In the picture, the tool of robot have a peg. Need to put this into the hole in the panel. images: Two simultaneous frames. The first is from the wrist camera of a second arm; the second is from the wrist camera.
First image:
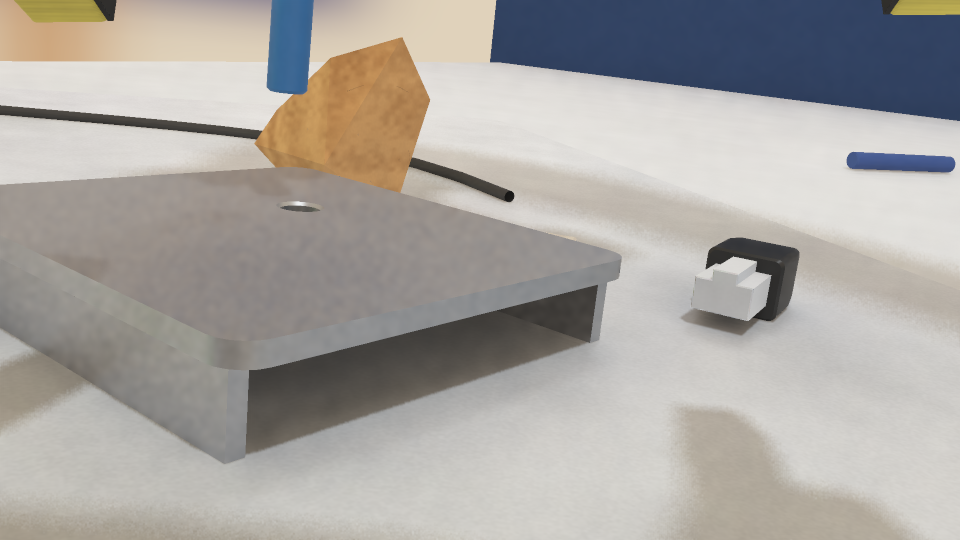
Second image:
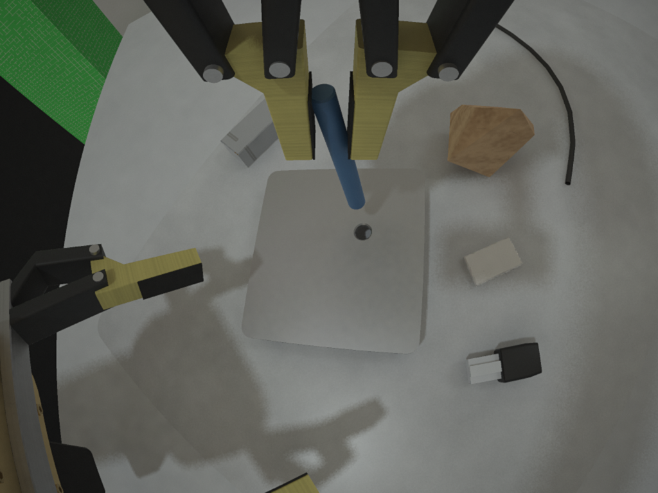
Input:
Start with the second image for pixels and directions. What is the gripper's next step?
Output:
Move the peg 2 mm left and 5 mm towards the camera. Then push it straight in.
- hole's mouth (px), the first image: (300, 206)
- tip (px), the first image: (286, 92)
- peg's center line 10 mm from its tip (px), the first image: (290, 38)
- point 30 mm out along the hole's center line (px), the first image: (309, 46)
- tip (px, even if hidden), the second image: (356, 202)
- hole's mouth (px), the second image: (362, 231)
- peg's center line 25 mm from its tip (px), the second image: (347, 173)
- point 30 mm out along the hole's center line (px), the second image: (353, 204)
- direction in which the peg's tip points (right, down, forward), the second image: [0.21, 0.32, 0.92]
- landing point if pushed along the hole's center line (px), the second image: (363, 221)
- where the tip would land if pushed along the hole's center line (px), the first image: (281, 201)

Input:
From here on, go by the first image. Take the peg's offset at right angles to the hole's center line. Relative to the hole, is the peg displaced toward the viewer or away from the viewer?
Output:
Away from the viewer

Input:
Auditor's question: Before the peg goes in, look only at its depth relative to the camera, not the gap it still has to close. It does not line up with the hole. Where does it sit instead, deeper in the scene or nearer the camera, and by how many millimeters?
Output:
Deeper in the scene, 4 mm

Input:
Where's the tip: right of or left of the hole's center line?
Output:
left

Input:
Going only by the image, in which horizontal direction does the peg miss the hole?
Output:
Leftward
